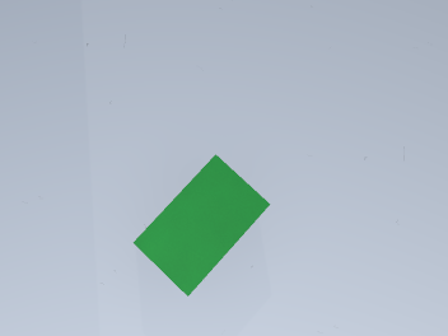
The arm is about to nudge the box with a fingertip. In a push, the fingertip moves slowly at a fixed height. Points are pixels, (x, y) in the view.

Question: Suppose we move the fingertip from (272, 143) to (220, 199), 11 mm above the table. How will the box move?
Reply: It slides along with almost no turn.
